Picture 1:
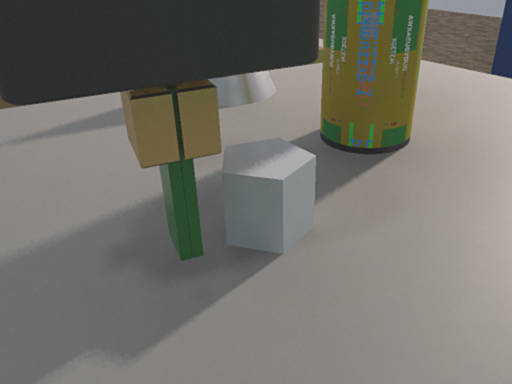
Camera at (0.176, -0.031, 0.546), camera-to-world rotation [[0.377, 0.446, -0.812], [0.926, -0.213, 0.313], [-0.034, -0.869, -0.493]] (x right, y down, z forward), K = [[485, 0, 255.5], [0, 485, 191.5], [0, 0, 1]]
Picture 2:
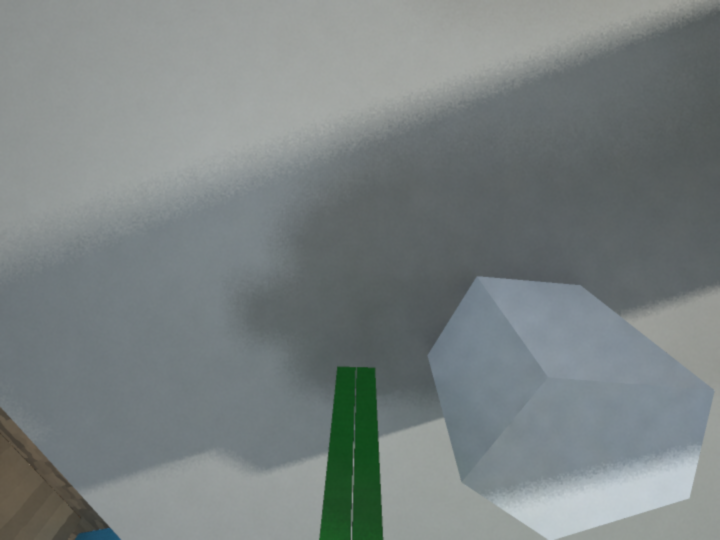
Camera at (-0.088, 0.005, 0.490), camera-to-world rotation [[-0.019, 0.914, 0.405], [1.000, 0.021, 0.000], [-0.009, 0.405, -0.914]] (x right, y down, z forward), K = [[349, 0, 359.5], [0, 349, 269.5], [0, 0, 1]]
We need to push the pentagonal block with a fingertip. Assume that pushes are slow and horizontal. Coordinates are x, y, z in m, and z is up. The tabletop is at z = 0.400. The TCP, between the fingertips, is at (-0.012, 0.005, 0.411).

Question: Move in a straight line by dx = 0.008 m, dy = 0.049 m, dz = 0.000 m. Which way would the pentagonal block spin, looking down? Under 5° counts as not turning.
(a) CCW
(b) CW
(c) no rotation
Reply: a

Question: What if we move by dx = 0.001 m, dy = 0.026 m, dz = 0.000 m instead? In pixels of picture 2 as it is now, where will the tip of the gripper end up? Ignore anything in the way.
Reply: (442, 402)
